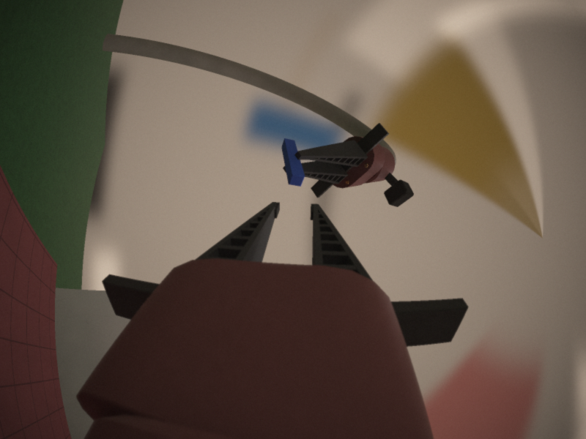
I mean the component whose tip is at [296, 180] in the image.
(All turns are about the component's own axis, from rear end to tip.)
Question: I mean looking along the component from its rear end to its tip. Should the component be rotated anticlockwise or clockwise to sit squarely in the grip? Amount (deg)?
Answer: 19° anticlockwise
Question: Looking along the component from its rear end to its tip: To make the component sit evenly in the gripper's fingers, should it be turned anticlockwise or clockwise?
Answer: anticlockwise
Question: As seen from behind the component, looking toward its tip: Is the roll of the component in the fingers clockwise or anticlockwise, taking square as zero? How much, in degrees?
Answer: 19° clockwise
